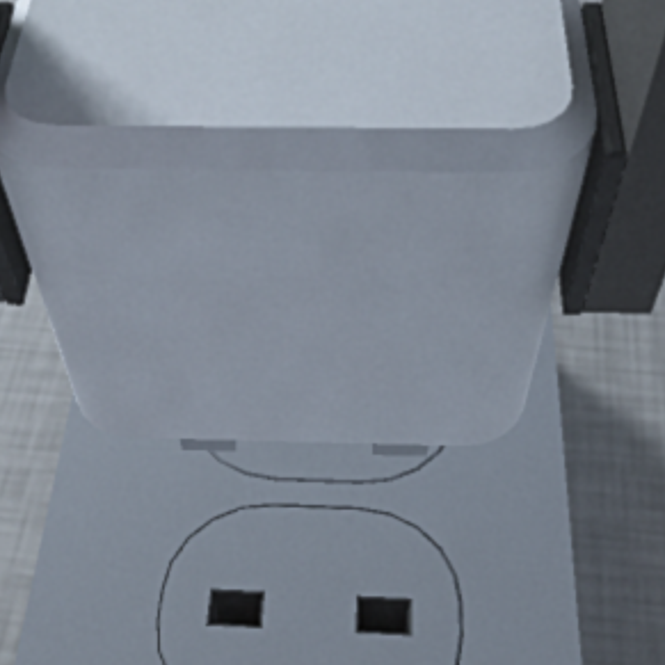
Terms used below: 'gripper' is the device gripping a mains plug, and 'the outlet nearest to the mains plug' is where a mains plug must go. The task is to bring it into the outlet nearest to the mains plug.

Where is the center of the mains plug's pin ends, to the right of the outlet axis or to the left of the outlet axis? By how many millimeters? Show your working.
Tip at (304, 441), outlet at (309, 612)
Gap along the axis ≈ 43.3 mm
Pushed straight in, it lands at (310, 597)
Its miss has a component of 1.4 px to the right
Scale that way ≈ 6.72 px/mm
Offset = 1.4 / 6.72 = 0.2 mm
Answer: right, 0.2 mm
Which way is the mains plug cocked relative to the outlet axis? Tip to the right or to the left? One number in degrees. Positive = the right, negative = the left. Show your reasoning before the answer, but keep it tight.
Tip at (304, 441)
50 mm back along its center line: (291, 99)
If it were straight, that would be at (291, 99)
The difference has a component of 0.0 px to the left
At about 12.66 px/mm, that's 0.0 / 12.66 = 0.0 mm
Its top leans asin(0.0 / 50) = 0° that way
Answer: 0
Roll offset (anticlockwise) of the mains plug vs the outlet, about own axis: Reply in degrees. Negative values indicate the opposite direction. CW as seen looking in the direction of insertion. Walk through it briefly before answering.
Across its tip, its midline runs from (184, 437) to (426, 444)
Matched to the outlet, that would run from (184, 436) to (426, 445)
So it's rolled about 1° anticlockwise
Answer: 1
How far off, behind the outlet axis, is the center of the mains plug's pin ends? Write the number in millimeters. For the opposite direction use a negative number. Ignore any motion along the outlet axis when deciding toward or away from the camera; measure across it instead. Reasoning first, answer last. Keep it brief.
Tip at (304, 441), outlet at (309, 612)
Gap along the axis ≈ 43.3 mm
Pushed straight in, it lands at (310, 597)
Its miss has a component of 14.4 px away from the viewer
Scale that way ≈ 6.21 px/mm
Offset = 14.4 / 6.21 = 2.3 mm
Answer: 2.3
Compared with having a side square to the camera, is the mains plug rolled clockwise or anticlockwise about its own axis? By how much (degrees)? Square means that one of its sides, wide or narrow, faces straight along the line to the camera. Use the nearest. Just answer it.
clockwise, 4°
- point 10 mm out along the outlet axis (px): (308, 582)
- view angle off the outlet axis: 24°
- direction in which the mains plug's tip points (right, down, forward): [0.04, 0.56, 0.83]
